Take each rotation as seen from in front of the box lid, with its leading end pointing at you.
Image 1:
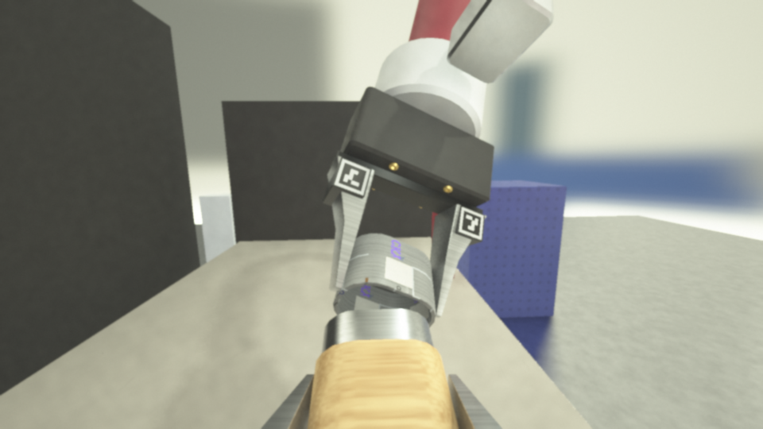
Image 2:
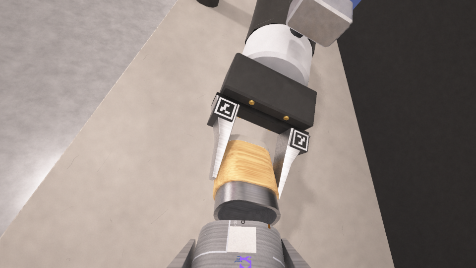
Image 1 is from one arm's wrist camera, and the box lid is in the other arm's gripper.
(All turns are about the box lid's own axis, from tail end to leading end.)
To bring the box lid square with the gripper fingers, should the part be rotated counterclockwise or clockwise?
counterclockwise
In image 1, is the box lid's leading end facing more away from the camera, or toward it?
toward
